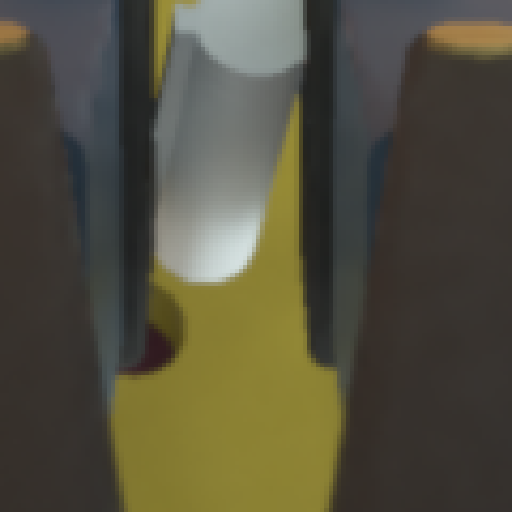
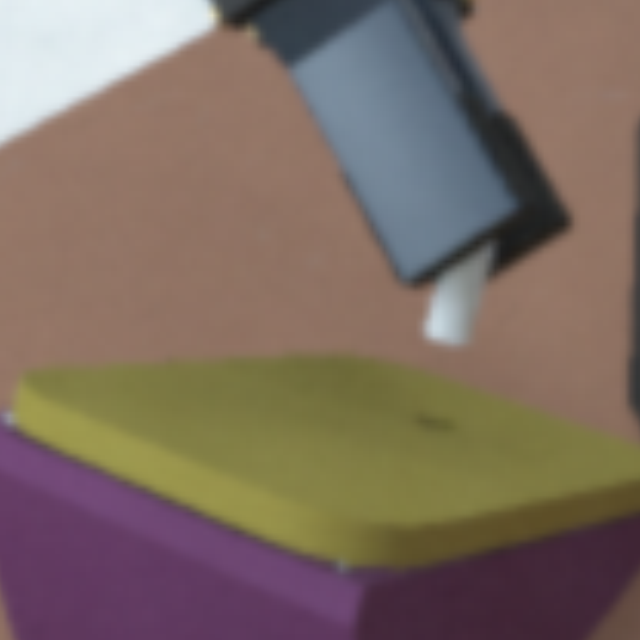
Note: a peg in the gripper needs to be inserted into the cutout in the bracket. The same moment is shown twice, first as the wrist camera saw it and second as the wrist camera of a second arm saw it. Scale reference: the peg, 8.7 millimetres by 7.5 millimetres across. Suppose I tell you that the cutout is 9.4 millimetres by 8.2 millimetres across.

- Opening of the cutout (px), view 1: (132, 326)
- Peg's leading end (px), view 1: (202, 234)
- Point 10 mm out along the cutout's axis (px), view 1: (145, 263)
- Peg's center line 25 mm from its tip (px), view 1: (251, 38)
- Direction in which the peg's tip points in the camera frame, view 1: [-0.13, 0.59, 0.80]
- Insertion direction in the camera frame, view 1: [-0.13, 0.59, 0.80]
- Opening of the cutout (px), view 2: (436, 424)
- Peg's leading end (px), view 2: (447, 338)
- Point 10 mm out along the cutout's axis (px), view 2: (450, 367)
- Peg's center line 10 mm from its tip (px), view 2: (462, 280)
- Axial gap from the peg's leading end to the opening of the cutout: 0.0152 m
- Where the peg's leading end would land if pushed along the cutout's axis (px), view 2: (426, 425)
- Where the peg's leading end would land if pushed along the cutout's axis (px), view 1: (177, 333)

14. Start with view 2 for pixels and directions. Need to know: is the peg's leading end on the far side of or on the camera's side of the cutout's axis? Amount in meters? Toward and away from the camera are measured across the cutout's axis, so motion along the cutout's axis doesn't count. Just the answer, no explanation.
Camera's side, 0.0031 m

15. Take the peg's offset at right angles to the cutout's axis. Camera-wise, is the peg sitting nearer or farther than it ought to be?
nearer
